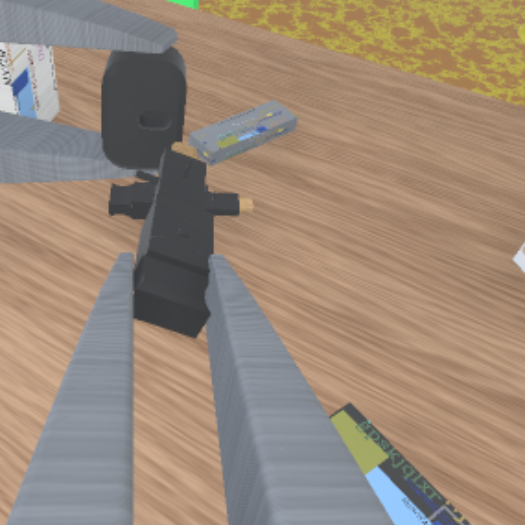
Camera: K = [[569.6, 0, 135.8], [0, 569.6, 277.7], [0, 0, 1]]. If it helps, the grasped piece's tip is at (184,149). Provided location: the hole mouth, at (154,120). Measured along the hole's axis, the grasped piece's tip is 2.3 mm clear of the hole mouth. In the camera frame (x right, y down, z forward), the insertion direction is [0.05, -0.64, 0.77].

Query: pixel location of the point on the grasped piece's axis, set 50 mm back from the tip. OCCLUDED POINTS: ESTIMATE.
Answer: (173,258)

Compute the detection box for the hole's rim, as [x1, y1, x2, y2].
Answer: [138, 111, 170, 128]

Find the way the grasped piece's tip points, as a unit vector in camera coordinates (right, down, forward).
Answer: [0.12, -0.65, 0.75]

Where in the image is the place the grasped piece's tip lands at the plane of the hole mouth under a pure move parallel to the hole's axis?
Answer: (184,146)

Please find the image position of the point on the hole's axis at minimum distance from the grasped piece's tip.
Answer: (154,123)

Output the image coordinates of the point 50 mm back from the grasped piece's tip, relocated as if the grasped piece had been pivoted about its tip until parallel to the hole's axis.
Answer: (188,255)

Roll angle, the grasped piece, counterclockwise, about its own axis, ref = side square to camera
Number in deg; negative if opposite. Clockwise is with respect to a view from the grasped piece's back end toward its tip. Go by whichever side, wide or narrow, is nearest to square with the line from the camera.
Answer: -17

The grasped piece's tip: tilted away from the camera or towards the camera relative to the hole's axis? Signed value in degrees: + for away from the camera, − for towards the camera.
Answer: -1

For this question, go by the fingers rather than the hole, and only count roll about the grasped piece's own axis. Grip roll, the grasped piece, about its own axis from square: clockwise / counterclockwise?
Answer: Clockwise

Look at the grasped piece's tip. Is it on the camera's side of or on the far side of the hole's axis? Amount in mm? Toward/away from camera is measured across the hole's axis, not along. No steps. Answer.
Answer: Far side, 7.9 mm

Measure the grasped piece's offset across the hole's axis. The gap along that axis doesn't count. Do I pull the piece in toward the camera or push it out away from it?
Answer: Pull it in toward the camera, 7.9 mm.

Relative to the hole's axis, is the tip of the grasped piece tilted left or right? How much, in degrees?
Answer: Right, 4°

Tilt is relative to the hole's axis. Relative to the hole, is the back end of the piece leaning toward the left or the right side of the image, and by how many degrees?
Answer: Toward the left side, 4 degrees

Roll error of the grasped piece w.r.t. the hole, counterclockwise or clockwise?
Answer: Clockwise

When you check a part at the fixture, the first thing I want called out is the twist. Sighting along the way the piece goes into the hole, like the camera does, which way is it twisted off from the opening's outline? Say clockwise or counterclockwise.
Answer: clockwise
